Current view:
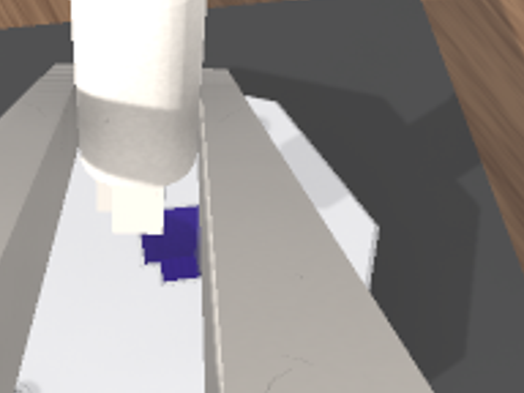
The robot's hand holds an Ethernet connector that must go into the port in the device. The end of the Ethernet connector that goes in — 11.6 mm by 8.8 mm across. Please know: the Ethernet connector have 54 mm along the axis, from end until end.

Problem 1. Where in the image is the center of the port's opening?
(181, 242)

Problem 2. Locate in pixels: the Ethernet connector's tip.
(139, 197)

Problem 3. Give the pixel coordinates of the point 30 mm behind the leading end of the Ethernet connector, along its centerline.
(139, 56)

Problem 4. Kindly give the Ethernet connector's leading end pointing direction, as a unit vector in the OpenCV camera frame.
[-0.03, 0.66, 0.75]

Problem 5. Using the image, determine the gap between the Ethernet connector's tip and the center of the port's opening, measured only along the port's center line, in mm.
21 mm

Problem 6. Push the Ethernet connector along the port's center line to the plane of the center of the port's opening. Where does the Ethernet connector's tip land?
(139, 275)

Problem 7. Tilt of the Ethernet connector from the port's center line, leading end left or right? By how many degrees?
0.0 deg

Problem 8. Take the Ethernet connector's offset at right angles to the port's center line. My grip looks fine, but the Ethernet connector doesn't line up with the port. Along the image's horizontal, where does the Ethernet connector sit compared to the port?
To the left of it.

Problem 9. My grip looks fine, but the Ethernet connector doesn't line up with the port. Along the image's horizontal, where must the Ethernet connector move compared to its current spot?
To the right of it.

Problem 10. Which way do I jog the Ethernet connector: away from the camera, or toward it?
away

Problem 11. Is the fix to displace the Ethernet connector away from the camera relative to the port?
Yes

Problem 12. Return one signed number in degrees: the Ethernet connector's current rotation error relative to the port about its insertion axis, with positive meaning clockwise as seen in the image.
10.0

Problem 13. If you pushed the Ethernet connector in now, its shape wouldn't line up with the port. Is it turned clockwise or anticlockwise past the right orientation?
It's turned clockwise past it.
